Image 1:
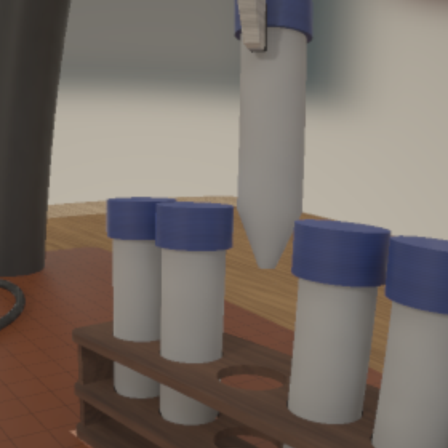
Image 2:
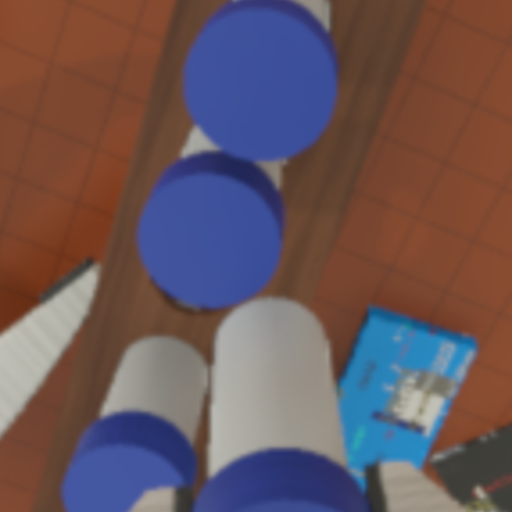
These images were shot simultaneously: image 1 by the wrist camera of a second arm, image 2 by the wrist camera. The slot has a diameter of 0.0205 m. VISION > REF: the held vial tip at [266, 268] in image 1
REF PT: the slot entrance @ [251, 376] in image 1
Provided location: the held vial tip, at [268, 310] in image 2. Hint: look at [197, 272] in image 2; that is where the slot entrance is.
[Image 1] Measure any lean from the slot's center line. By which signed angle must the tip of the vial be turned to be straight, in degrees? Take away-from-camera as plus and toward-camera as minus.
+6°
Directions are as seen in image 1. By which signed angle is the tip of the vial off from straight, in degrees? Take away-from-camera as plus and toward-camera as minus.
-6°
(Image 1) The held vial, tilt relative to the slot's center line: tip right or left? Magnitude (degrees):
0°
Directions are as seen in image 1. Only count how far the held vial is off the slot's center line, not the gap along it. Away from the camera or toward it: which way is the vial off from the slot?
away
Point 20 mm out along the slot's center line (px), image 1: [256, 309]
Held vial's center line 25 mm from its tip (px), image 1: [270, 185]
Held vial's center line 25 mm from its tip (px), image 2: [272, 369]
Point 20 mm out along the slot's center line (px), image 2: [185, 312]
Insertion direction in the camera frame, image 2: [0.02, -0.48, 0.88]
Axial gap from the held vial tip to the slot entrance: 28.7 mm
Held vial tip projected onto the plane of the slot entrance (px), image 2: [278, 251]
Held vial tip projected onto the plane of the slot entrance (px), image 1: [261, 358]
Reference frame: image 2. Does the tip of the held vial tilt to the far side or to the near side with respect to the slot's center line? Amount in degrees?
4° to the far side
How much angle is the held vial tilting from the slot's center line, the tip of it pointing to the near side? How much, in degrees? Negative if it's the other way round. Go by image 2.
-4
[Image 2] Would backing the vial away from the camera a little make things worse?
No
